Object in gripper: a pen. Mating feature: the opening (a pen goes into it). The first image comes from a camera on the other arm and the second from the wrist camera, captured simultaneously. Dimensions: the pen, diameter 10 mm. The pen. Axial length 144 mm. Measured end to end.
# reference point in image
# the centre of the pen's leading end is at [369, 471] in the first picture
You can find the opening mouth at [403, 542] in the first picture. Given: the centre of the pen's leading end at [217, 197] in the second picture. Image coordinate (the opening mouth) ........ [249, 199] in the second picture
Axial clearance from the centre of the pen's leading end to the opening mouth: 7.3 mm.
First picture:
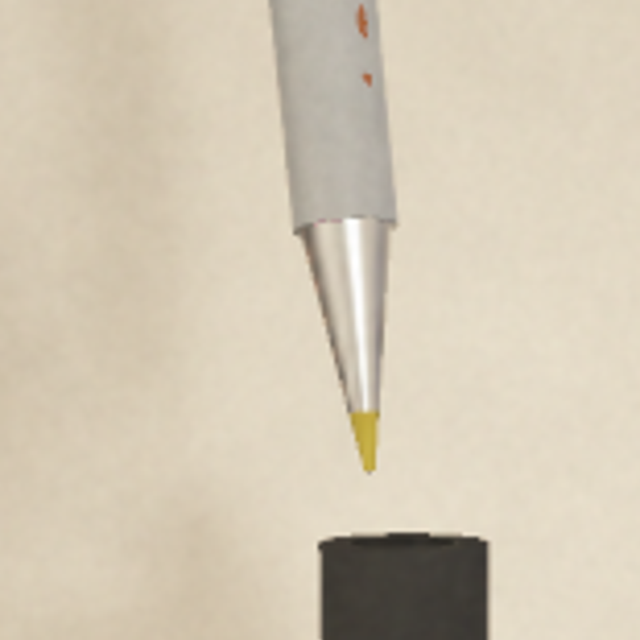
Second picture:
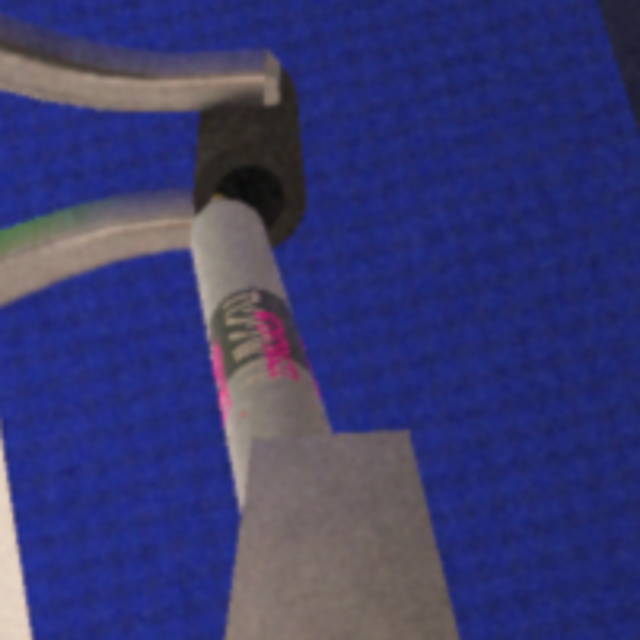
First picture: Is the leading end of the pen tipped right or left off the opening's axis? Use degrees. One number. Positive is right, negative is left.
5
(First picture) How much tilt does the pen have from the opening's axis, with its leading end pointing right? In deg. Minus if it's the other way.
5
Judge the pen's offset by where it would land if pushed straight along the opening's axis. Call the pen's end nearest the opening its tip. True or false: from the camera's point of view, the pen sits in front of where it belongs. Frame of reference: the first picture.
True
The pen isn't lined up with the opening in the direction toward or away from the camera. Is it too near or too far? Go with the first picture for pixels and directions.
Too near
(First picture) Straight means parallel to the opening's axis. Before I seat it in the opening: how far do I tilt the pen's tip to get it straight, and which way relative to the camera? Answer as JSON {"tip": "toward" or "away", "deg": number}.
{"tip": "away", "deg": 5}
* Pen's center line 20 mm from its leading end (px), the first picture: [348, 257]
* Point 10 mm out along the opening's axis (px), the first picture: [402, 440]
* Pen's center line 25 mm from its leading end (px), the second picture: [228, 241]
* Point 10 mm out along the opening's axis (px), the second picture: [250, 221]
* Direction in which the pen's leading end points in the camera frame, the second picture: [-0.08, -0.15, 0.99]
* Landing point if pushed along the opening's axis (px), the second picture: [218, 181]
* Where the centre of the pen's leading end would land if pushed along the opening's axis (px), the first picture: [370, 547]
